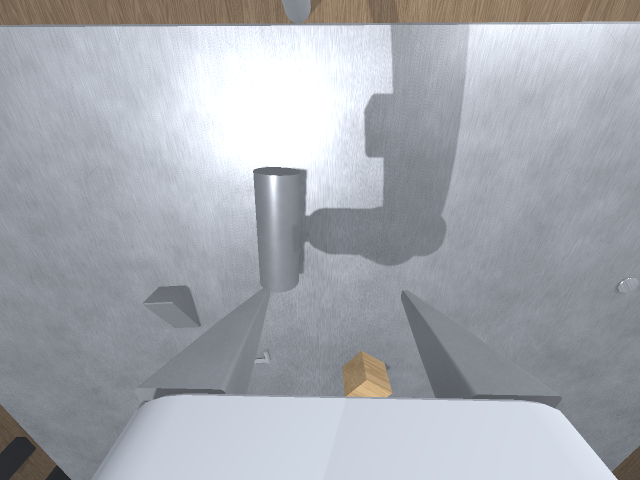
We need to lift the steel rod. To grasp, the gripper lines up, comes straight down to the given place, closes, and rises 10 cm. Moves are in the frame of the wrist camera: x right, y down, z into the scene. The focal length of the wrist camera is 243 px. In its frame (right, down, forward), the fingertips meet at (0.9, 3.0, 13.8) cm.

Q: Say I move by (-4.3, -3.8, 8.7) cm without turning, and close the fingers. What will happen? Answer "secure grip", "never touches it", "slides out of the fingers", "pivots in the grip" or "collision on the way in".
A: slides out of the fingers

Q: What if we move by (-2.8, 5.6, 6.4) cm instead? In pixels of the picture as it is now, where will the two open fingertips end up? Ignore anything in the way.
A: (251, 342) and (341, 343)

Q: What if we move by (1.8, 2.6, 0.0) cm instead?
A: (301, 337) and (432, 339)

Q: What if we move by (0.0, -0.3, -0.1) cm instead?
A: (269, 285) and (401, 287)

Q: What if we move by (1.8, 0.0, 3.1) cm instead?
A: (304, 281) and (411, 283)
